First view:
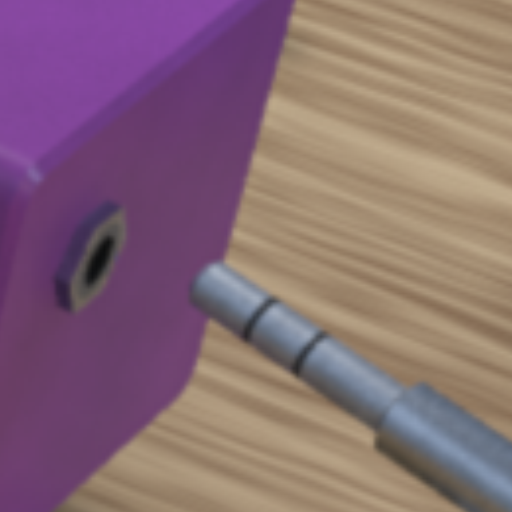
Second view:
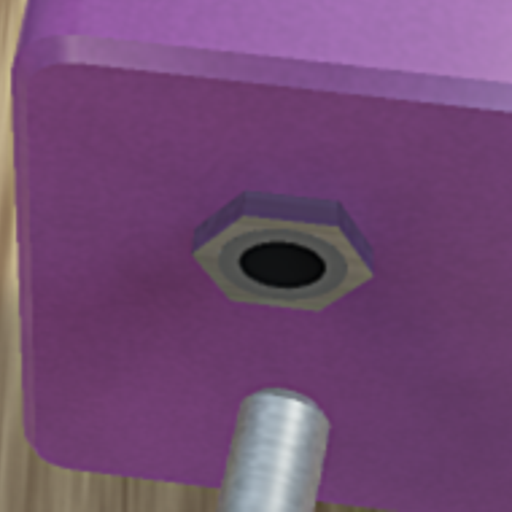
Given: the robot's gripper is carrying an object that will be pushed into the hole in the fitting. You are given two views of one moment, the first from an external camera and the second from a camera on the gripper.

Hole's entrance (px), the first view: [98, 260]
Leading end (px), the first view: [201, 279]
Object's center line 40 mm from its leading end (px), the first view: [470, 464]
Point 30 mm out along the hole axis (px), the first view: [319, 362]
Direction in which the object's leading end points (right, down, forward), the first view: [-0.68, -0.57, 0.46]
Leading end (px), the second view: [287, 403]
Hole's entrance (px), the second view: [282, 265]
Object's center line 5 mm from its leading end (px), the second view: [272, 472]
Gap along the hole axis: 13.0 mm
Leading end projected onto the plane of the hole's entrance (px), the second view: [294, 243]
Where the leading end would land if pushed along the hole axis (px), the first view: [106, 236]
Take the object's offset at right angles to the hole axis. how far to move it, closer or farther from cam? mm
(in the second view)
farther, 3.2 mm
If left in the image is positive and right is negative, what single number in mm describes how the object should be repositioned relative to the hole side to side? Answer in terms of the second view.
+0.9 mm
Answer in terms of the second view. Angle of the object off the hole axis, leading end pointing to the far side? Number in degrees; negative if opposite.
-5
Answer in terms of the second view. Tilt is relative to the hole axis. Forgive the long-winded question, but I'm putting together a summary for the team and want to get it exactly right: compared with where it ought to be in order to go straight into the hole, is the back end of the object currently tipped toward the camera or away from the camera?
Away
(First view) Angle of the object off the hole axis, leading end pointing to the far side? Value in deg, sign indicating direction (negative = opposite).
4
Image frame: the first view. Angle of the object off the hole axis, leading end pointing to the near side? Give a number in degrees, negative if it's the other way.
-4
